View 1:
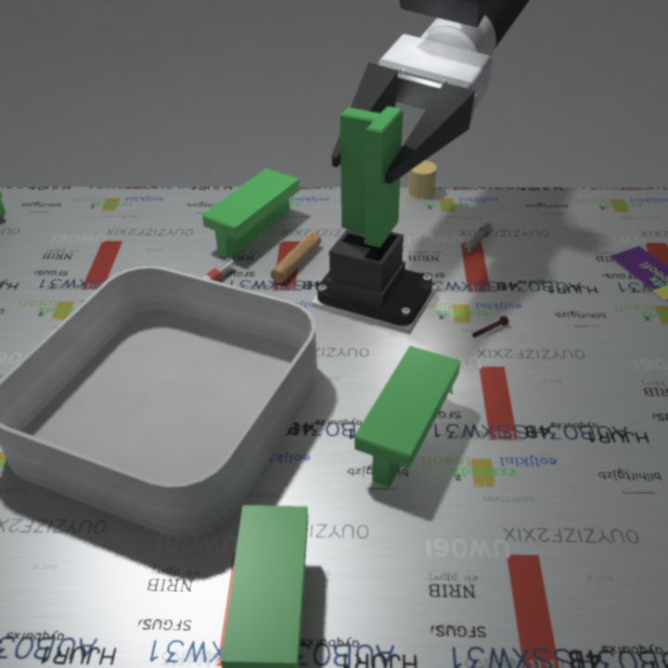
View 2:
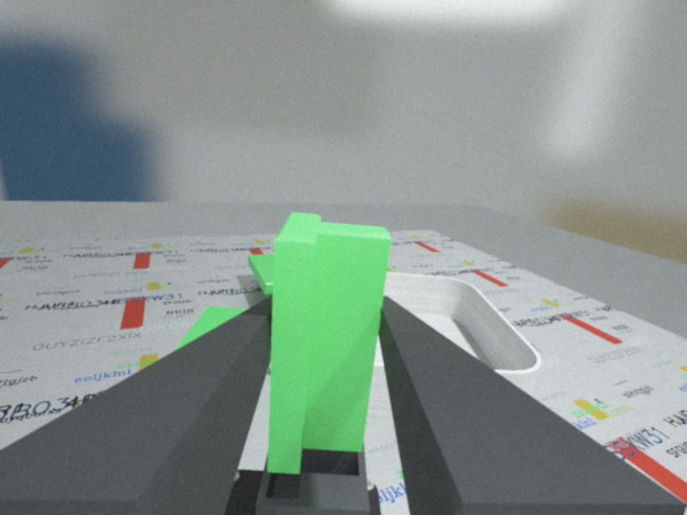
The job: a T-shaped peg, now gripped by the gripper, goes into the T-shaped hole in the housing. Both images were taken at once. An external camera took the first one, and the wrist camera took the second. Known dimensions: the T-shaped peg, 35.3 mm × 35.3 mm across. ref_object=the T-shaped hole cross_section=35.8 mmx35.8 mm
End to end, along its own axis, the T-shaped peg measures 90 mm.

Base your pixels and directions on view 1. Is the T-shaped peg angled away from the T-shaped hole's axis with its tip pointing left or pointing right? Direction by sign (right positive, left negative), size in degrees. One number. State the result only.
0
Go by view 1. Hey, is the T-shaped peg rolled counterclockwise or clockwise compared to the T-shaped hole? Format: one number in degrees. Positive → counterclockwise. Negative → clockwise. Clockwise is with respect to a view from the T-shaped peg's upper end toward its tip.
0
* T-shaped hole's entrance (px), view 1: [366, 242]
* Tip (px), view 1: [366, 230]
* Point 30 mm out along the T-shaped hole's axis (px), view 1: [367, 207]
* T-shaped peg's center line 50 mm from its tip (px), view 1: [367, 169]
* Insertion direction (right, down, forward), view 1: [0.02, 0.75, 0.66]
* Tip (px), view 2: [318, 439]
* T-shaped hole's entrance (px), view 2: [316, 460]
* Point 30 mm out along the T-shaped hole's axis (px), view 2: [321, 402]
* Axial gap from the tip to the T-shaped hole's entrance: 11.1 mm
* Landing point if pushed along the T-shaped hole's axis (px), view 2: [316, 460]
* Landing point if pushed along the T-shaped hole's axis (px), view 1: [366, 242]
